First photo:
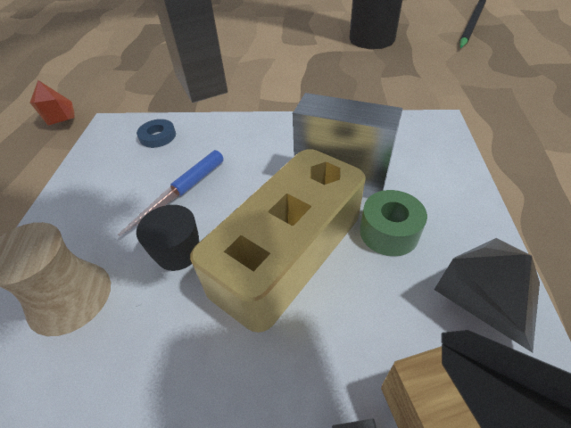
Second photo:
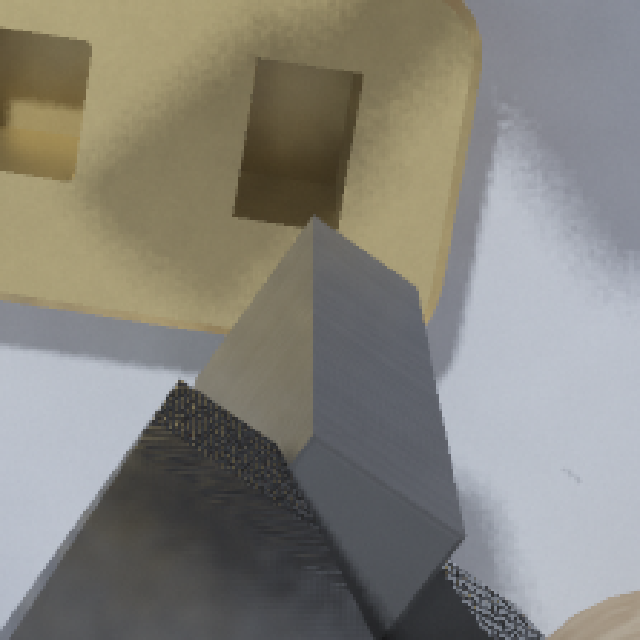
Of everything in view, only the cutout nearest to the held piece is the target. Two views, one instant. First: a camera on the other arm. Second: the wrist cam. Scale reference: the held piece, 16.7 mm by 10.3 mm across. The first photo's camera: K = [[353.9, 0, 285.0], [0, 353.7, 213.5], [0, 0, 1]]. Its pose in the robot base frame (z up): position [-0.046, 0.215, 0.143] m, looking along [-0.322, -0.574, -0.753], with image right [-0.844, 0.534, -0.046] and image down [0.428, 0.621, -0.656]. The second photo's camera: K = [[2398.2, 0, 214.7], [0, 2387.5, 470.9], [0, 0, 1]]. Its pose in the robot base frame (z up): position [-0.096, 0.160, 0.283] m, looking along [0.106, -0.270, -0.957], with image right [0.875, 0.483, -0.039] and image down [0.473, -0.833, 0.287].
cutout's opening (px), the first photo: (247, 252)
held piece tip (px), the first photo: (201, 85)
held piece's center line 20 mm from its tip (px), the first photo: (182, 8)
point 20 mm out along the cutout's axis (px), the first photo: (241, 225)
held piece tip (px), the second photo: (305, 332)
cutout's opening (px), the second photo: (297, 146)
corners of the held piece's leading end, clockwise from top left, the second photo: (313, 214), (417, 286), (298, 447), (195, 378)
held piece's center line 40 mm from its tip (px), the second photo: (303, 473)
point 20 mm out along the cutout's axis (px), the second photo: (296, 175)
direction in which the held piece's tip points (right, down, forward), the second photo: [0.04, -0.29, 0.96]
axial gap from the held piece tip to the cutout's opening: 0.0838 m
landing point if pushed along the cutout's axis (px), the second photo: (307, 164)
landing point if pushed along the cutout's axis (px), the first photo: (241, 252)

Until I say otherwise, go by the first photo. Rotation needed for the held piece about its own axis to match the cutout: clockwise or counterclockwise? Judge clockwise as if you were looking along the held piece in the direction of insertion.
counterclockwise

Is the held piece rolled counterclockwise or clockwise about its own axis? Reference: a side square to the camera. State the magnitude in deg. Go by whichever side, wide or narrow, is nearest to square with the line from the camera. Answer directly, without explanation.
counterclockwise, 11°

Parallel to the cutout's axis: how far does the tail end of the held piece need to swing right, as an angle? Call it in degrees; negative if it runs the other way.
0

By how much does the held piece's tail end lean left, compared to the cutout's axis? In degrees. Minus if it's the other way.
0

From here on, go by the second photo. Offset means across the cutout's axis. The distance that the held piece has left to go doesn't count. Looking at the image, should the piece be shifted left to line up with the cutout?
Yes

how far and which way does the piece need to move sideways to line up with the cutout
1.2 mm left
